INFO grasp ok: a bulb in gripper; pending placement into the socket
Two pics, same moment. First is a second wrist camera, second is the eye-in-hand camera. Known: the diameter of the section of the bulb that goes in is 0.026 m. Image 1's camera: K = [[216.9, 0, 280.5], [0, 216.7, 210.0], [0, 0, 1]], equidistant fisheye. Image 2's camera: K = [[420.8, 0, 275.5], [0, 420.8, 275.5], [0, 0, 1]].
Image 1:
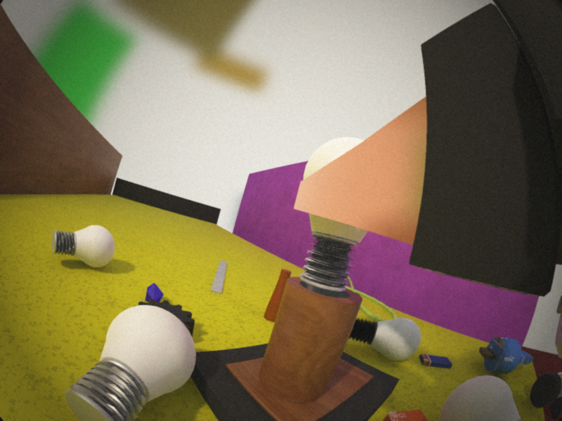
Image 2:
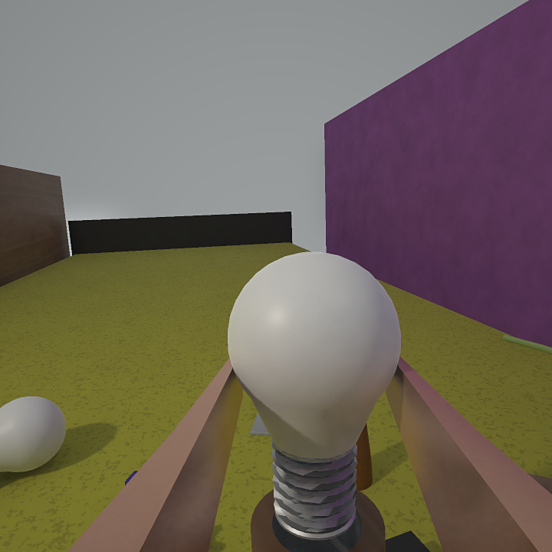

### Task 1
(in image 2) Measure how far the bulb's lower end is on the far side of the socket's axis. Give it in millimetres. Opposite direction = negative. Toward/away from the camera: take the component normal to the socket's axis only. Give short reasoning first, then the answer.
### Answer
Image 2: lower end at (314, 511), socket at (316, 521)
Image 1: lower end at (322, 284), socket at (325, 288)
Let g be the gap along the axis, d the offset away from image 2's camera, and s the offset to the right in image 2
s ≈ -0.5 mm
In image 2 it looks 2.8 mm out along the axis: 0.76 g + 0.65 d = 2.8
In image 1 it looks 1.7 mm out along the axis: 0.98 g + 0.18 d + 0.11 s = 1.7
Solving: g = 1.3 mm, d = 2.8 mm
Answer: 2.8

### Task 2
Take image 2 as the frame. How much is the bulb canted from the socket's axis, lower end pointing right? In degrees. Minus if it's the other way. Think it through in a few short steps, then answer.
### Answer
Lower end at (314, 511)
50 mm back along its center line: (313, 356)
If it were straight, that would be at (311, 358)
The difference has a component of 1.5 px right
At about 3.46 px/mm, that's 1.5 / 3.46 = 0.4 mm
Its back end leans asin(0.4 / 50) = 0° that way
Answer: 0

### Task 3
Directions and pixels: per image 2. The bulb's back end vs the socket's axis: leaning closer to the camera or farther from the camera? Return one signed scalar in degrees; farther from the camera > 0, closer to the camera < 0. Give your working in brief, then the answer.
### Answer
Lower end at (314, 511)
50 mm back along its center line: (313, 356)
If it were straight, that would be at (311, 358)
The difference has a component of 1.4 px farther from the camera
At about 1.28 px/mm, that's 1.4 / 1.28 = 1.1 mm
Its back end leans asin(1.1 / 50) = 1° that way, so its lower end points closer to the camera
Answer: 1

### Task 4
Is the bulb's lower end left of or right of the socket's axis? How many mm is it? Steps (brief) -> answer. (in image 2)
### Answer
Lower end at (314, 511), socket at (316, 521)
Gap along the axis ≈ 1.3 mm
Pushed straight in, it lands at (314, 514)
Its miss has a component of 1.8 px left
Scale that way ≈ 3.27 px/mm
Offset = 1.8 / 3.27 = 0.6 mm
Answer: 0.6 mm left
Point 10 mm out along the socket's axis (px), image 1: (330, 270)
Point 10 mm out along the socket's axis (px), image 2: (316, 492)
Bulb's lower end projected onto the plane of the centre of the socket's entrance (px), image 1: (321, 287)

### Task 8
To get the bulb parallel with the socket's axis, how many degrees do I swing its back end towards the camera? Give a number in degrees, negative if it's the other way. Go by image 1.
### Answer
1
